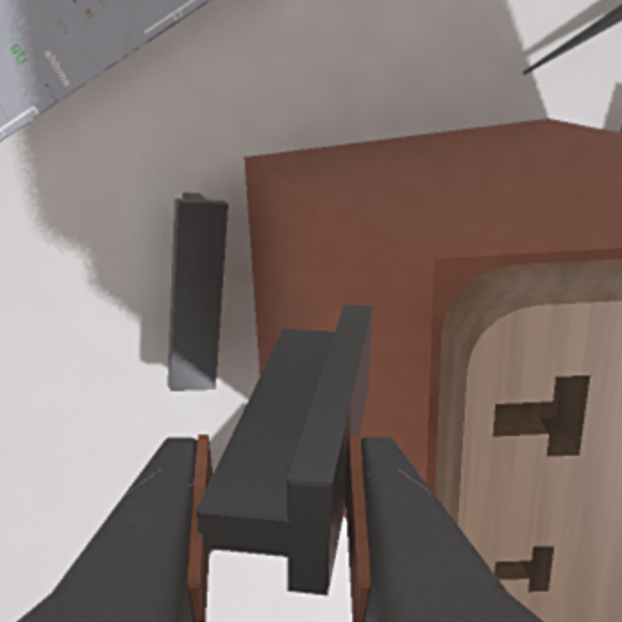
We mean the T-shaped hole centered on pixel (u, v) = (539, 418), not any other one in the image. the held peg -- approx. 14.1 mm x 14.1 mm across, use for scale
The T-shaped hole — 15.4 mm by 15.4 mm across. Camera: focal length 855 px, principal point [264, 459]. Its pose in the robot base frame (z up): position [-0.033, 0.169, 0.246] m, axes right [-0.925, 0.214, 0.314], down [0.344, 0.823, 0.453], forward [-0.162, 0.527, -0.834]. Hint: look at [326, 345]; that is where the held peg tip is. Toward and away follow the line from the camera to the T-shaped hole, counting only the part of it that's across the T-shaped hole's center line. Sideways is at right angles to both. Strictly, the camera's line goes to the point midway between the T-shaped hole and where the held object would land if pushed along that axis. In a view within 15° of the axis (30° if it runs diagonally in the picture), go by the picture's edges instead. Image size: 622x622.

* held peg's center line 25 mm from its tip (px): [304, 411]
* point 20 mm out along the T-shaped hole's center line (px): [574, 478]
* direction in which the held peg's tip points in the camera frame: [0.18, -0.48, 0.86]
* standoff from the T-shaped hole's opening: 2 mm
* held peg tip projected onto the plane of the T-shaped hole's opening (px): [325, 339]

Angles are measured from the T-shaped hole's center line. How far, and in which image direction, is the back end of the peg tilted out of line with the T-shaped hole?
8.6° to the left

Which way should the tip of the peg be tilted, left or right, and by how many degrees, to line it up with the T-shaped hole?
Left, 8.6 degrees

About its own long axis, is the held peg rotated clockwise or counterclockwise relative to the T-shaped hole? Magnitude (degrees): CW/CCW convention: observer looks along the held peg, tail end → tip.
3.0° clockwise

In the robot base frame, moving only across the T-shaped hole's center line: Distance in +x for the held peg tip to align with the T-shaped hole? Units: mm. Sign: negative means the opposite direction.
-31

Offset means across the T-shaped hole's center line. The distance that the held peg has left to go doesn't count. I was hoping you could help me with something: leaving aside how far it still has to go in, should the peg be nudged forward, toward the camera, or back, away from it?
back

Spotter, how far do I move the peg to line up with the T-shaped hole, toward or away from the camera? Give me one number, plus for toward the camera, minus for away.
-28 mm

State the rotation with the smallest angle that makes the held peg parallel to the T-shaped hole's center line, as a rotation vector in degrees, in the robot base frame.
[-3, -9, 0]

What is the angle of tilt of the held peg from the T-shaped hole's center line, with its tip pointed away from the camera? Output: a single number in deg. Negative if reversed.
4.8

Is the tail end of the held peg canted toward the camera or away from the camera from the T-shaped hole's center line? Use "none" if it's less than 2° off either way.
toward

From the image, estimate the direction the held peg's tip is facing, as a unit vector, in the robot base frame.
[-0.47, 0.10, -0.88]

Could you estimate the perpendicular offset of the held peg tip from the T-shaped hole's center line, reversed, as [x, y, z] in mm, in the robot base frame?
[-30.9, 21.7, 11.8]
